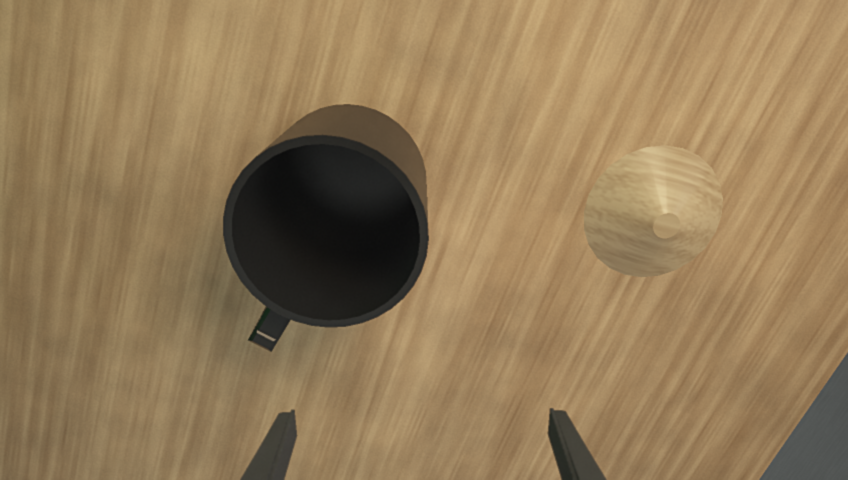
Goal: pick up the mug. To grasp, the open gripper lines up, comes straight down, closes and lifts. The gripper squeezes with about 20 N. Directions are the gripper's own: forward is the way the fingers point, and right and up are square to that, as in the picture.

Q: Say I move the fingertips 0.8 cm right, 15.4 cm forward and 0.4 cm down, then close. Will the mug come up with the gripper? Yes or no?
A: Yes
